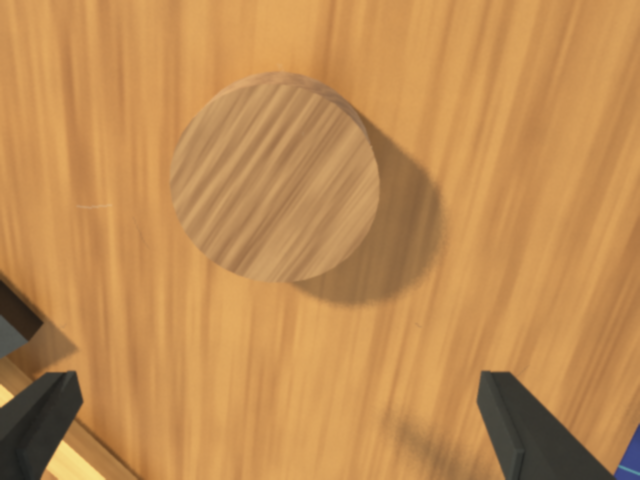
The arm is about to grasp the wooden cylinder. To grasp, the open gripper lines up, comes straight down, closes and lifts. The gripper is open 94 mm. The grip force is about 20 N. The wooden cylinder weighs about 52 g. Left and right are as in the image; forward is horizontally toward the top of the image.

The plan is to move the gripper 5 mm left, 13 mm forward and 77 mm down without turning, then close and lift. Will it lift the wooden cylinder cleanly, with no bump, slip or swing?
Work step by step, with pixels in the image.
Open fingertips: [145, 212] and [410, 212]
Their height above the table: 8 mm
Way in: clear.
The fingers overlap it by 18 mm from their tips.
Width at the pads: 61 mm
Once gripped, the pads press on it about 20° from head-on.
Weight: about 52 g
Center of mass: [277, 178], 14 mm horizontally from the middle of where it's gripped
The pads can hold that.
Answer: Yes.

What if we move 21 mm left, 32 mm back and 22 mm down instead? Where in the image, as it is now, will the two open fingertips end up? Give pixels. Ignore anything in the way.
[60, 420] and [374, 420]

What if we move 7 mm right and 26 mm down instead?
[142, 322] and [477, 322]
